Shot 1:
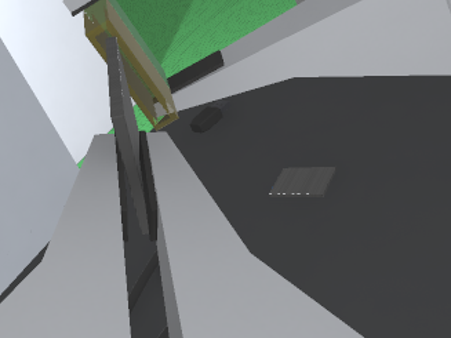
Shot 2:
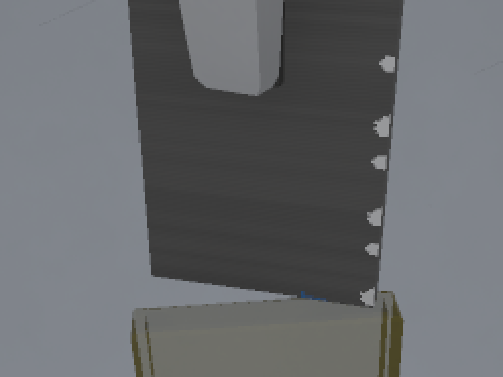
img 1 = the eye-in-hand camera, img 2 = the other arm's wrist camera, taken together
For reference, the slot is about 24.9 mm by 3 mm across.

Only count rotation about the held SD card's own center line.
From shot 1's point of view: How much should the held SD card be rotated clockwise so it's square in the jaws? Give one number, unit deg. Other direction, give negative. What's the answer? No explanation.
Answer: +12
